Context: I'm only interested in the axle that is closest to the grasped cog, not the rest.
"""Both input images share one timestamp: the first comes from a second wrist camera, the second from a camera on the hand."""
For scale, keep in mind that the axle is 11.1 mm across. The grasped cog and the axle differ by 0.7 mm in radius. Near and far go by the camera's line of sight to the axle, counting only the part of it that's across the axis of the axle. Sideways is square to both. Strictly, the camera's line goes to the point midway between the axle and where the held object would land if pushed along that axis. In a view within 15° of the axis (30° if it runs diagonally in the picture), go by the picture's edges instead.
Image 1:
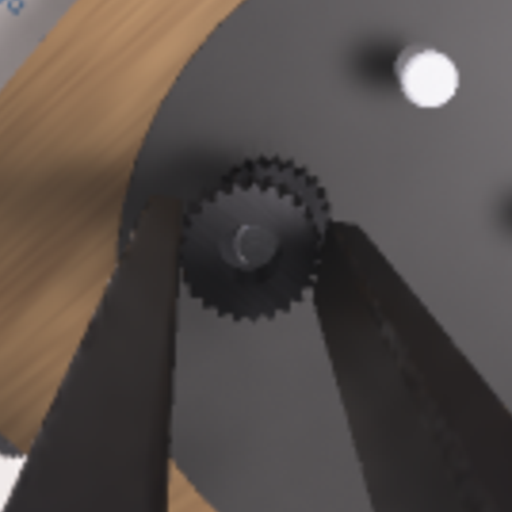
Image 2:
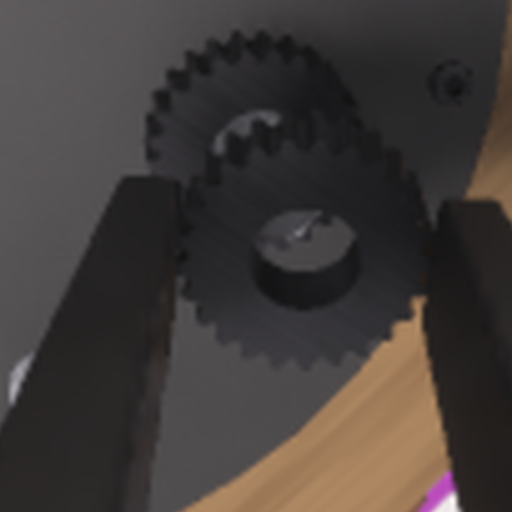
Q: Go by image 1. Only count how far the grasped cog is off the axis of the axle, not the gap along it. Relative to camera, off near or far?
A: Near

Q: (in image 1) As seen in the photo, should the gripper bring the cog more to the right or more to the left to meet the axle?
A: It should bring it more to the right.

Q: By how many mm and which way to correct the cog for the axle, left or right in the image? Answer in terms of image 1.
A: 2.9 mm right

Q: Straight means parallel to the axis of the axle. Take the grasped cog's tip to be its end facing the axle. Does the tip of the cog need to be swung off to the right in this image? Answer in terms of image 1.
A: Yes.

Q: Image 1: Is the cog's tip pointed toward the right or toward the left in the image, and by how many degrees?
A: Toward the left, 9°

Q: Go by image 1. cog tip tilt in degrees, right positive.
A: -9
